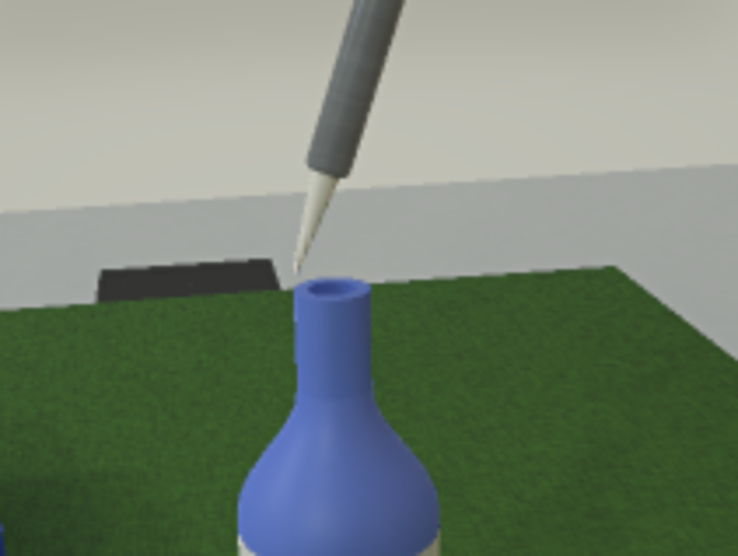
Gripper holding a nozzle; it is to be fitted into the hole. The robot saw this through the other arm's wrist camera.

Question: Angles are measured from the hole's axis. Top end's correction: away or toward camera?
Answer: toward

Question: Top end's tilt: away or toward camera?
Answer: away

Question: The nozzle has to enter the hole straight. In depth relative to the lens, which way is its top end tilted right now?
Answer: Away from the lens

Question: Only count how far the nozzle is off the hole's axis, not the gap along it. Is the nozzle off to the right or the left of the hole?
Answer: It's off to the left.

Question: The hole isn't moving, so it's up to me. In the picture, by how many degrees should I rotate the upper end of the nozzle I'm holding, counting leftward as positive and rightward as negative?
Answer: 19°
